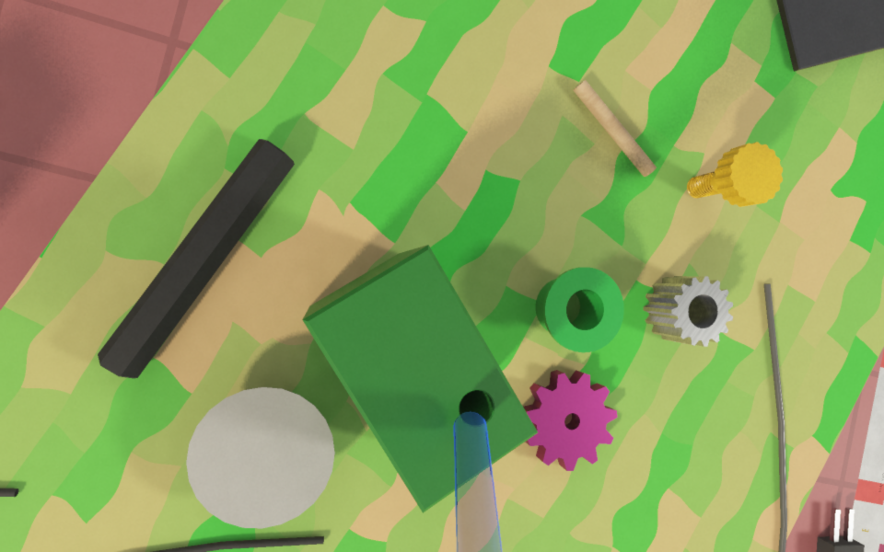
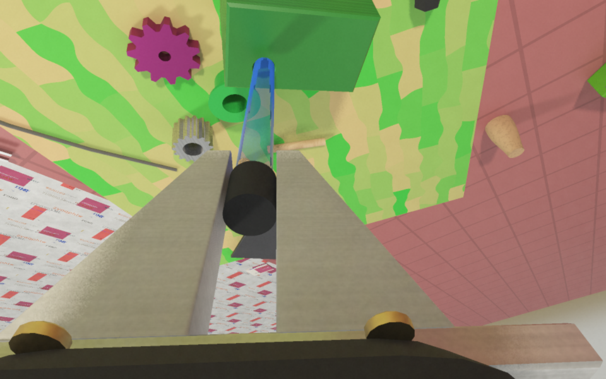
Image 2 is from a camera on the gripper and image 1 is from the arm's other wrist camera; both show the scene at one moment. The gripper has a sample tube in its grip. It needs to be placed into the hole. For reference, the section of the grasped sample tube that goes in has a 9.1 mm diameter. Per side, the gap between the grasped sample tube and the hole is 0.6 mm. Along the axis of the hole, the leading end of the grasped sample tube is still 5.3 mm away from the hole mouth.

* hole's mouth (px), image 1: (476, 408)
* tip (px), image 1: (469, 424)
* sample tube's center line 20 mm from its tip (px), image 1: (473, 473)
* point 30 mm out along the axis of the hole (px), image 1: (512, 439)
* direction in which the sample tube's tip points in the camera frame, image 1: [0.01, -0.31, 0.95]
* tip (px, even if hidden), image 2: (264, 67)
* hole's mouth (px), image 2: (264, 68)
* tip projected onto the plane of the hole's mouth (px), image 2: (263, 59)
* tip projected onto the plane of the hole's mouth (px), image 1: (465, 419)
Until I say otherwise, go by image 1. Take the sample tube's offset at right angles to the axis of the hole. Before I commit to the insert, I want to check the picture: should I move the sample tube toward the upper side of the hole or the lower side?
Move it toward the upper side in the picture.
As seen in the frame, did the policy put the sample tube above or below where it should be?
Below
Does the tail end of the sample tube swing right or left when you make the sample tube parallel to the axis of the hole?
right
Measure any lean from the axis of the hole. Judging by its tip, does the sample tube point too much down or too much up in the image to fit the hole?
up
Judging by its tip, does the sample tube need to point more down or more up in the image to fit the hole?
down
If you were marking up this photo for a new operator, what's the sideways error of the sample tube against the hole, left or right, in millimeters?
Left, 3.4 mm
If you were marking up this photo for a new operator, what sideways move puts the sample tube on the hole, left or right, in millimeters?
Right, 3.4 mm
